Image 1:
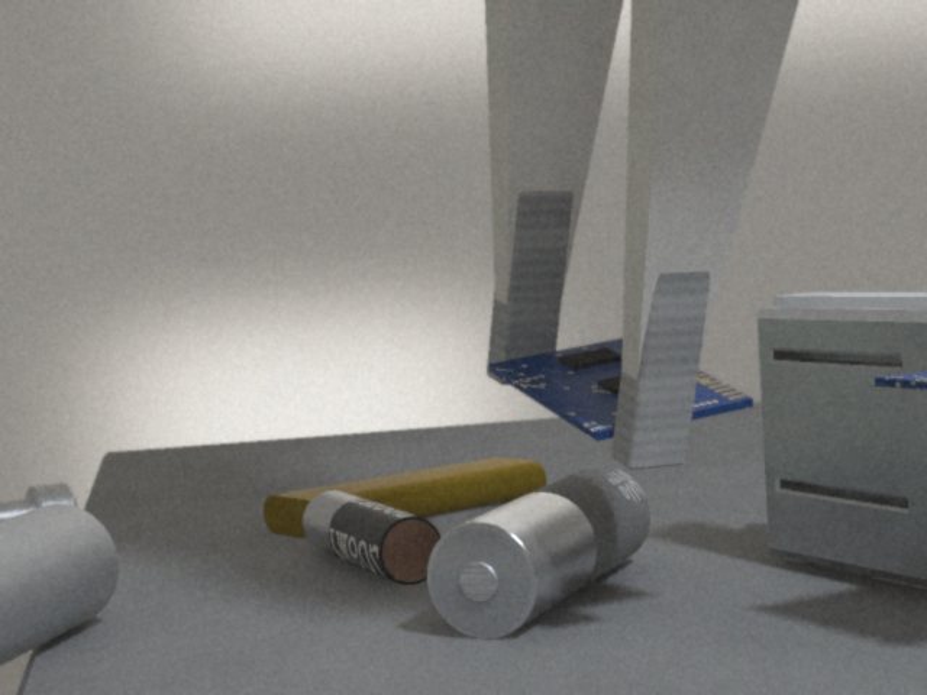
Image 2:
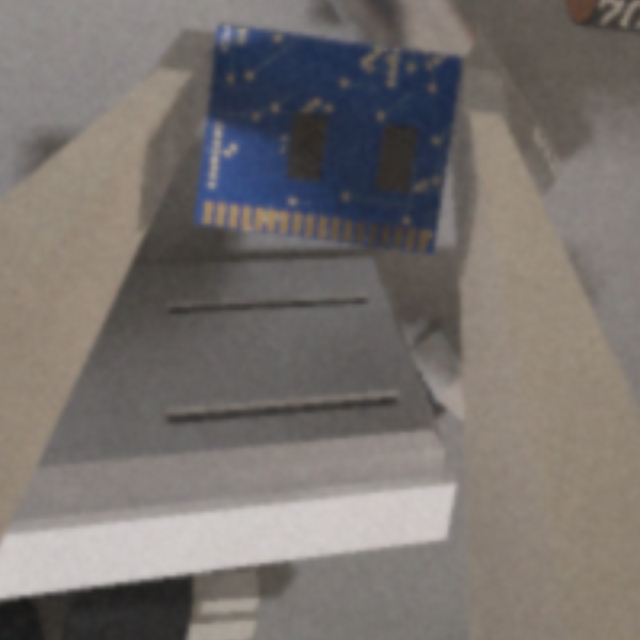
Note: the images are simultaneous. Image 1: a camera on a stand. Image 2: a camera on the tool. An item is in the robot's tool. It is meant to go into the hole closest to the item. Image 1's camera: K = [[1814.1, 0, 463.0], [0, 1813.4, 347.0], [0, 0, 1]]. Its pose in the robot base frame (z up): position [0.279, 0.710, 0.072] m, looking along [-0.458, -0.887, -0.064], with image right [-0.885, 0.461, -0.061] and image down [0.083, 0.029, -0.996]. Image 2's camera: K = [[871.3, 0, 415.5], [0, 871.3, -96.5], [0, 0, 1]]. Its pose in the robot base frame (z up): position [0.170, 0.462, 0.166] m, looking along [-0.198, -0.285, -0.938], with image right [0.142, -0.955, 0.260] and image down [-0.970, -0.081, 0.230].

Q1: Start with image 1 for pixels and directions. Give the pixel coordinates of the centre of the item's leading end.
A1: [692, 369]

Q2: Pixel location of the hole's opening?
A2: [832, 358]

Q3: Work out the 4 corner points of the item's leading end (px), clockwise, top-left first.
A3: [636, 335], [753, 398], [753, 406], [636, 343]

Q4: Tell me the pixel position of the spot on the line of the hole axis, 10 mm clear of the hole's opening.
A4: [790, 363]

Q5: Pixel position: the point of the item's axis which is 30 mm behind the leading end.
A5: [550, 398]

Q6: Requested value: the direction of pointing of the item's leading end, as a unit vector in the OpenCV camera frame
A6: [0.89, -0.17, 0.43]

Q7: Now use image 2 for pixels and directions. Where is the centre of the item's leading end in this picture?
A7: [314, 237]

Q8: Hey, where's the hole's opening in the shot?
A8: [287, 406]

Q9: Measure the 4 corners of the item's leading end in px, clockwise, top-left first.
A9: [196, 219], [433, 250], [433, 255], [194, 224]

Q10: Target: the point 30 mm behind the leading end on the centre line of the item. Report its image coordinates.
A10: [339, 54]

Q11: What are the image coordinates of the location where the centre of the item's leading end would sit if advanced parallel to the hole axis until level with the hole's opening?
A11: [291, 410]

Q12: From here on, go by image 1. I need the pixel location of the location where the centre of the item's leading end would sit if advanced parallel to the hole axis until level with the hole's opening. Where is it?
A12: [830, 354]

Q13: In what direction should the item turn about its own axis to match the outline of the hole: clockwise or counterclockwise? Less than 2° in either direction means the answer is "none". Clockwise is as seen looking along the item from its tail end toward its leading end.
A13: counterclockwise

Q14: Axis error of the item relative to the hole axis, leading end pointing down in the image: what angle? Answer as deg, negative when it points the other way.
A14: -4.7

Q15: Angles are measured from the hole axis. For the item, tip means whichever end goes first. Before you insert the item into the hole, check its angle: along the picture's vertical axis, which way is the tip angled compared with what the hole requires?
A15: Up

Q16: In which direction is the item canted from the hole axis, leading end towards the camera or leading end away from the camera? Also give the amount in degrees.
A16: towards, 1.7°

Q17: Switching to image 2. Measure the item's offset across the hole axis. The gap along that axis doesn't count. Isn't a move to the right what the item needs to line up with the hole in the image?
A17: No

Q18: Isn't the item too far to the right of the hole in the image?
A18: Yes
